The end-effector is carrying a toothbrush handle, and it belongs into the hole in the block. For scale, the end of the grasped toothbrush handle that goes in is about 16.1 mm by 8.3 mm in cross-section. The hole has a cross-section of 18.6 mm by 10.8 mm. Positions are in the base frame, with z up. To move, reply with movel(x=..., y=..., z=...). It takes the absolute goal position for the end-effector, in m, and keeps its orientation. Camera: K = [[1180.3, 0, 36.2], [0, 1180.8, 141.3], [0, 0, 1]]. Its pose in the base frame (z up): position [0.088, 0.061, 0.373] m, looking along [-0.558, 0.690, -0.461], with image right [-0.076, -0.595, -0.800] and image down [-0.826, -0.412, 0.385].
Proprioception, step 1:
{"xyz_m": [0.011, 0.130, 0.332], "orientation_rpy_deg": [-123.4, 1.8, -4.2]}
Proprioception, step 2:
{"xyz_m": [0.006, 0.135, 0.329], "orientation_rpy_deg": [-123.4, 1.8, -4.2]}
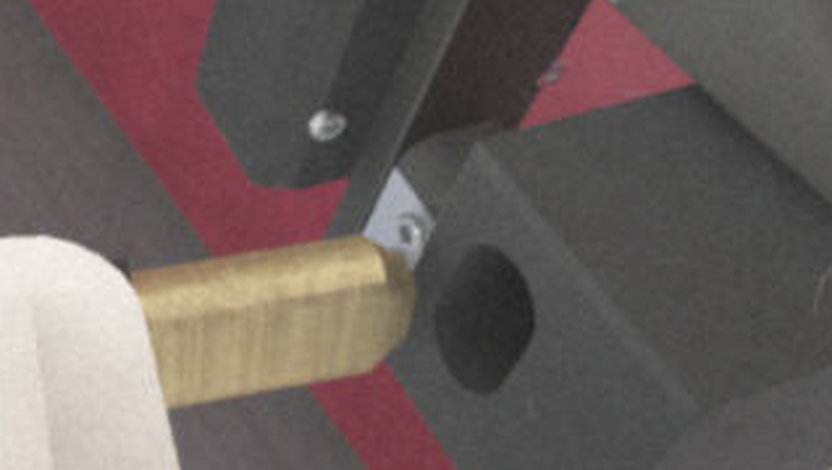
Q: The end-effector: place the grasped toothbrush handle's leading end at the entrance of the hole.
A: movel(x=0.006, y=0.127, z=0.326)
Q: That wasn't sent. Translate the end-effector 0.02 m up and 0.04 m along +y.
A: movel(x=0.006, y=0.175, z=0.349)
